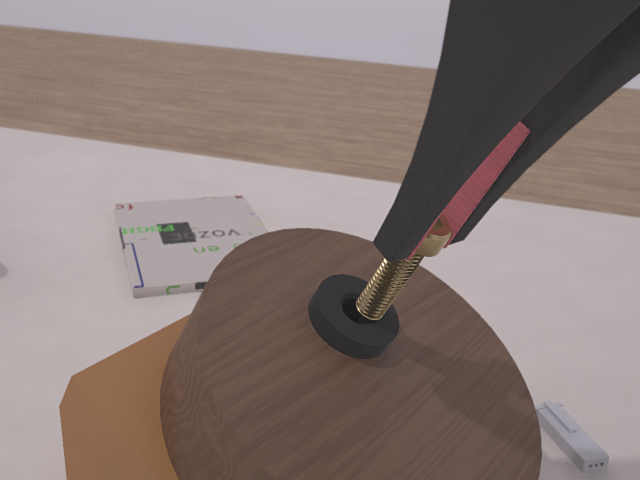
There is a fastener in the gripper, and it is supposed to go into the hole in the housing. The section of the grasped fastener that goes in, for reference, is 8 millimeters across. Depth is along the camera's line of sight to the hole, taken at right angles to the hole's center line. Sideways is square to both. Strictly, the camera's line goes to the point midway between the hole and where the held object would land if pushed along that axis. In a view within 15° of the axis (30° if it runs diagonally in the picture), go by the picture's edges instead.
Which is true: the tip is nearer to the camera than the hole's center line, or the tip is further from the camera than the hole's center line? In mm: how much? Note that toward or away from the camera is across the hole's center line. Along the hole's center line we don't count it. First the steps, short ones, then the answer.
Tip at [368, 309], hole at [359, 308]
Gap along the axis ≈ 0.5 mm
Pushed straight in, it lands at [368, 310]
Its miss has a component of 3.8 px further from the camera
Scale that way ≈ 2.4 px/mm
Offset = 3.8 / 2.4 = 1.6 mm
Final answer: further, 1.6 mm
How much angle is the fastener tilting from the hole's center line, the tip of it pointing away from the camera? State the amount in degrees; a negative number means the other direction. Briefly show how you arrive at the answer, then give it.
If it were straight, the fastener would be seen about 52° from end-on
It's seen about 50° from end-on
Its back end leans 52 - 50 = 2° nearer to the camera, so its tip points further from the camera
Final answer: 2
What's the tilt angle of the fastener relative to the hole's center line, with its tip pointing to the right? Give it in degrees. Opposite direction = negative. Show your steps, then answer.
Tip at [368, 309]
10 mm back along its center line: [386, 284]
If it were straight, that would be at [387, 284]
The difference has a component of 0.9 px to the left
At about 3.99 px/mm, that's 0.9 / 3.99 = 0.2 mm
Its back end leans asin(0.2 / 10) = 1° that way, so its tip points to the right
Final answer: 1
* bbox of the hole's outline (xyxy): [343, 295, 374, 322]
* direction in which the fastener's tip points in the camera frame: [-0.40, 0.69, 0.61]
